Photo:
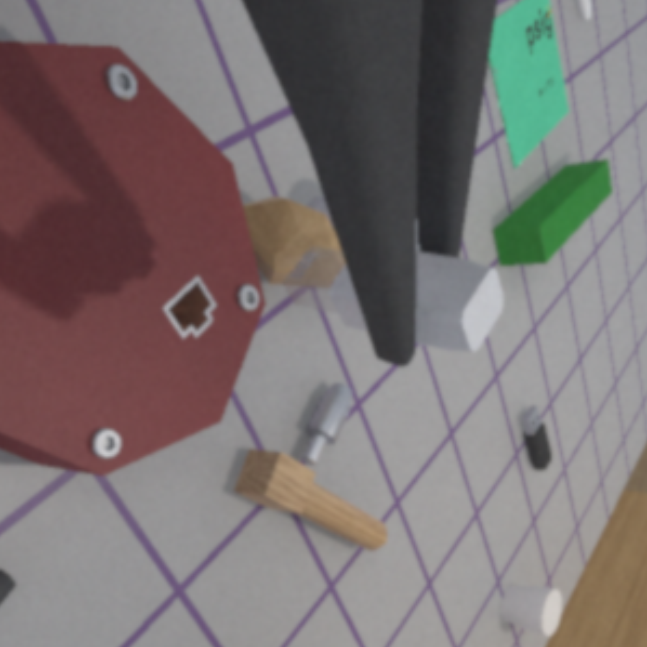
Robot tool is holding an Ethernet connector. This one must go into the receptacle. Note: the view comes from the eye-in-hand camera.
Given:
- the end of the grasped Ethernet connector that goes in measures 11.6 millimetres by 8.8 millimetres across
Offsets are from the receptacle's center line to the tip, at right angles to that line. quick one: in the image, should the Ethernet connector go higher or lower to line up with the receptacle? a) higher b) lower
b
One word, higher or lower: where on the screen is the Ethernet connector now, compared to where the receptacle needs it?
higher
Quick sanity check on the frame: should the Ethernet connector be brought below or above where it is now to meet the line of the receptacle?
Below
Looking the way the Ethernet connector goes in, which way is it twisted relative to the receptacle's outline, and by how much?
Counterclockwise, 9°
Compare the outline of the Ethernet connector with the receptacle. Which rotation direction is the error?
Counterclockwise
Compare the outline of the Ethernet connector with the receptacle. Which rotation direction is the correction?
Clockwise
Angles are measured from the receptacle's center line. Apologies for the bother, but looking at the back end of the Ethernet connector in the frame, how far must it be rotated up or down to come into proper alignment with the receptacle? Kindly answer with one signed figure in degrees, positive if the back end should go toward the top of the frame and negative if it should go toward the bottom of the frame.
+11°
